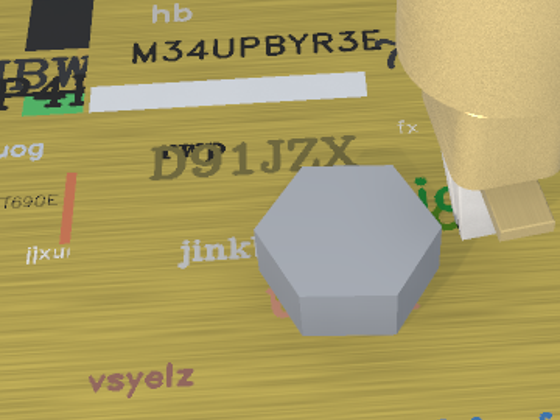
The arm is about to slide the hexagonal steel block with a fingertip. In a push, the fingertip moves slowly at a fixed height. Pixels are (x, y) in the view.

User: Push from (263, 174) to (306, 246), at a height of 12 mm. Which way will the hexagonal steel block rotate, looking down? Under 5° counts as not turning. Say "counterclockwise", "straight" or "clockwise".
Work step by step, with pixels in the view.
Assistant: In the view, it goes mostly down.
The center of mass is at (348, 249).
The push's line passes left of the center of mass.
Pushing down, left of the center of mass, turns it counterclockwise.
Answer: counterclockwise
